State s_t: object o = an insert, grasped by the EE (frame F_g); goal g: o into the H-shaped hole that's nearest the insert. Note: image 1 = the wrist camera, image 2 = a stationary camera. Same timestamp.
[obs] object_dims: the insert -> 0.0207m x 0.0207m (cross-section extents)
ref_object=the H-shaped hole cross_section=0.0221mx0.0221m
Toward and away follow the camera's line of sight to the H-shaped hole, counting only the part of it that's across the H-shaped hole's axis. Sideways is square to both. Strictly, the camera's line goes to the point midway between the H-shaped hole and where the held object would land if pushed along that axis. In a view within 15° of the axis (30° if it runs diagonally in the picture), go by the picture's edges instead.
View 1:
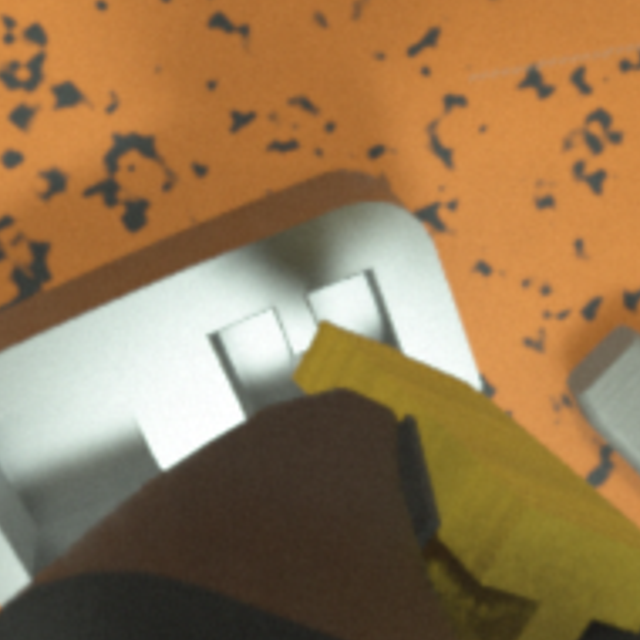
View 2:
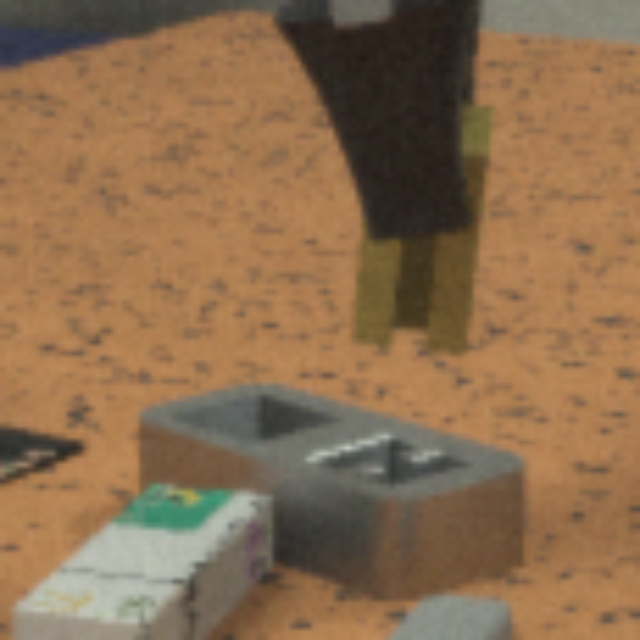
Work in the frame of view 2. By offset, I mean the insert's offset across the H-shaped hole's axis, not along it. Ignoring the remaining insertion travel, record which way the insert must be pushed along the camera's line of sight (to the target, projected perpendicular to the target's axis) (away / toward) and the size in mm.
Toward, 1.8 mm

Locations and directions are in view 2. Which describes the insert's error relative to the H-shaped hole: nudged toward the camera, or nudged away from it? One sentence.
It's nudged away from the camera.

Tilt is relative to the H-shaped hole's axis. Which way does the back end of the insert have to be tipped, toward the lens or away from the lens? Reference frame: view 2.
Away from the lens

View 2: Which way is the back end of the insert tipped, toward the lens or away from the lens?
Toward the lens

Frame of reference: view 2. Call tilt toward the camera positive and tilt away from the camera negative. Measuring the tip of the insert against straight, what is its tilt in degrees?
-14°

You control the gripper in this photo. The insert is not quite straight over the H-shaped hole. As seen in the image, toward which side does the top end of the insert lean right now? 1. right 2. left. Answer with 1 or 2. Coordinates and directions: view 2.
1

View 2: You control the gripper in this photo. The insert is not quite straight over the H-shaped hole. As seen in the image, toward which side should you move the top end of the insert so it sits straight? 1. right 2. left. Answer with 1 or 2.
2

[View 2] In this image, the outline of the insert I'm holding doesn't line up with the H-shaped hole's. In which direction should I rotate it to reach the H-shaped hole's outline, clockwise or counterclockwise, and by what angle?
Clockwise, 40°.

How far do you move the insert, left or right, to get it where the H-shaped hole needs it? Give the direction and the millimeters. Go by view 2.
3.8 mm left

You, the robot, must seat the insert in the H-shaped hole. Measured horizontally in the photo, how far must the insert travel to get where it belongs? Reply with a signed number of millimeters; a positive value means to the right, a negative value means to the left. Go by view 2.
-3.8 mm
